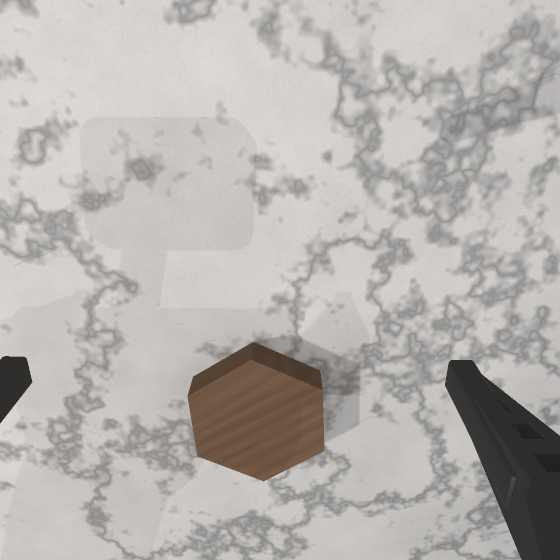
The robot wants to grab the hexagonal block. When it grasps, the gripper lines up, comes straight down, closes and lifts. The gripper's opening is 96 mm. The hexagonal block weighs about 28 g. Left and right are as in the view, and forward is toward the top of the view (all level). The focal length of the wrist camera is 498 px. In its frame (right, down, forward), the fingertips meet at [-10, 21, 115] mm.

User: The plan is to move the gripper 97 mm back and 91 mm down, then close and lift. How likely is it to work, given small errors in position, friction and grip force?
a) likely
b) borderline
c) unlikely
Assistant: a

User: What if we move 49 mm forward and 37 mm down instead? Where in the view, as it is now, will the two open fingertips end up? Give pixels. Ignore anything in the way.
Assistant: [58, 131] and [428, 133]

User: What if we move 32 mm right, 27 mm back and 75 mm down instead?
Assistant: [214, 318] and [460, 320]
